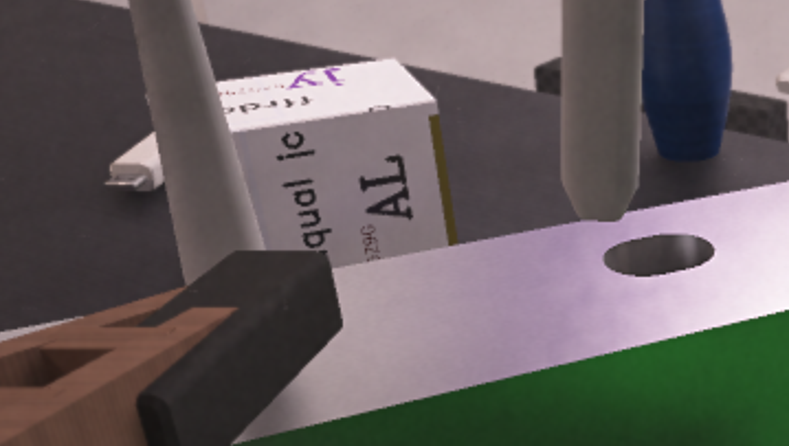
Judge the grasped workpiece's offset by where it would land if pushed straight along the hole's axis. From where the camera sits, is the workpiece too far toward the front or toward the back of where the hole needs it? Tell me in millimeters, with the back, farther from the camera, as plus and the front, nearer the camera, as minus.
-15.0 mm
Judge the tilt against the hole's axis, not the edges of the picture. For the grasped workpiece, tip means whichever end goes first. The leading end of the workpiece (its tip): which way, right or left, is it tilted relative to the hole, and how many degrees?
Left, 5°
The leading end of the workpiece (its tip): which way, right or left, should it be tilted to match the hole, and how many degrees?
Right, 5°
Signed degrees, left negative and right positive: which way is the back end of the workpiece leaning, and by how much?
+5°
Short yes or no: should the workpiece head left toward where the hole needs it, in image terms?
No
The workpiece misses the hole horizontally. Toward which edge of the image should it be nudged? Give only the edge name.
right
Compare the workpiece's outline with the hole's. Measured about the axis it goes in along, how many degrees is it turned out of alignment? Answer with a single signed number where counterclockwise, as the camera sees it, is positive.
-24 degrees
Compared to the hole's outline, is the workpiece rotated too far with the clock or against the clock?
with
